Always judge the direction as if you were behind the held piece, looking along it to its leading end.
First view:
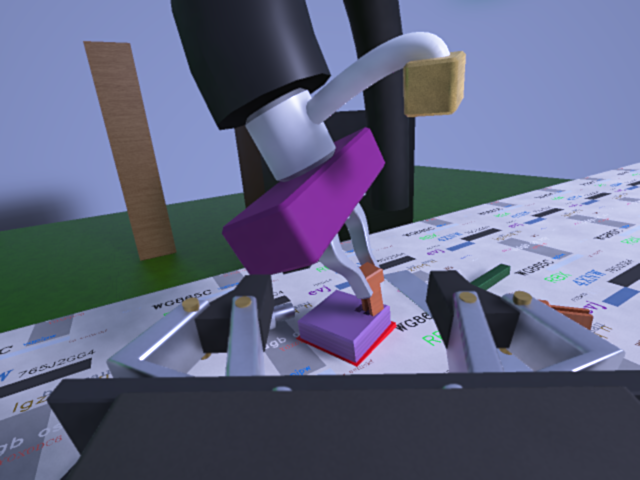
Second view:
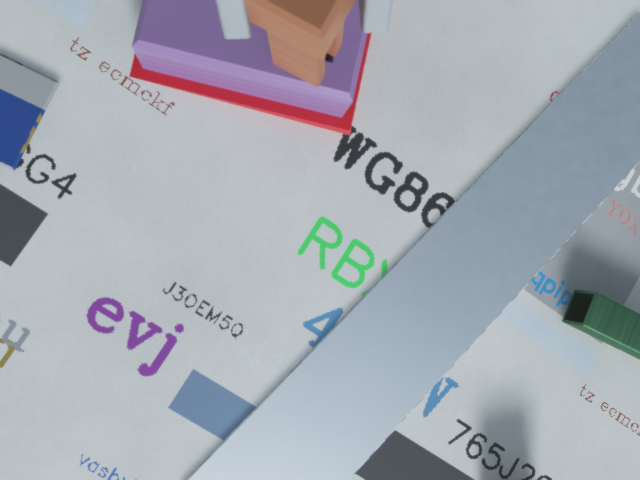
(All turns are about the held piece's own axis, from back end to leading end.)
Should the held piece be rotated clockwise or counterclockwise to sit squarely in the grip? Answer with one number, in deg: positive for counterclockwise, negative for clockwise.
31.6
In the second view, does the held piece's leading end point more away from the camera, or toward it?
Away
